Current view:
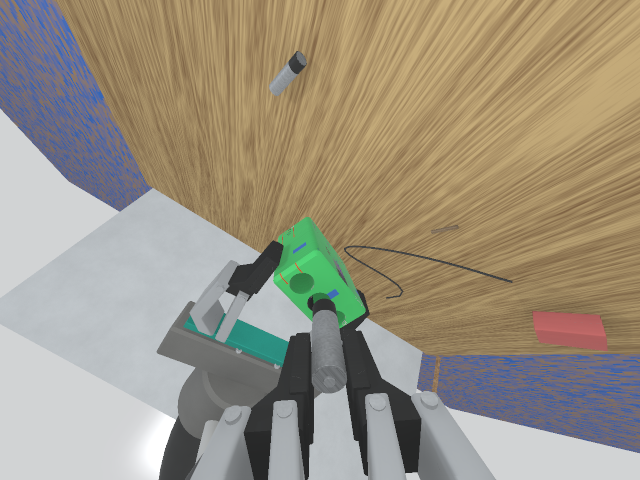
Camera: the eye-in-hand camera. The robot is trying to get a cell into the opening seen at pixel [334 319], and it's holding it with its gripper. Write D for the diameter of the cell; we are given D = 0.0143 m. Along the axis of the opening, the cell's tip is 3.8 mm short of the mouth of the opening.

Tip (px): (324, 308)
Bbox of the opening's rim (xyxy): [323, 310, 345, 328]
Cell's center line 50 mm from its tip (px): (329, 380)
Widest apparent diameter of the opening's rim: 23 px
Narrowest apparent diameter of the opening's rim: 17 px
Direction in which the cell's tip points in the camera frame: [-0.02, -0.27, 0.96]
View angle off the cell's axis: 33°
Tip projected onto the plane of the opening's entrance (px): (323, 304)

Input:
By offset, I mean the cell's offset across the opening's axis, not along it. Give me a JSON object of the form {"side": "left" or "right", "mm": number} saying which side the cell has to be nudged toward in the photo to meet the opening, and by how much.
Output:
{"side": "right", "mm": 4.8}

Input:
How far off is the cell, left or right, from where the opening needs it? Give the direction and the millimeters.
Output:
4.8 mm left

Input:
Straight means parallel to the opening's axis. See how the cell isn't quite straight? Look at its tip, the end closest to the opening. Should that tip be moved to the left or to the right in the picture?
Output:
Left

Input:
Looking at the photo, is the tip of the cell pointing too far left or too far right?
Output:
It's pointing too far right.

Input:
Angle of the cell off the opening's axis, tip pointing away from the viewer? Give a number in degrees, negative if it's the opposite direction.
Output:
+9

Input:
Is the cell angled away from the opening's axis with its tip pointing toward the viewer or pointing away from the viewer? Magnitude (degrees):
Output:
Away, 9°

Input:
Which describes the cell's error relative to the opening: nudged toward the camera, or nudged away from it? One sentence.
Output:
It's nudged toward the camera.
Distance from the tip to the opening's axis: 15.1 mm
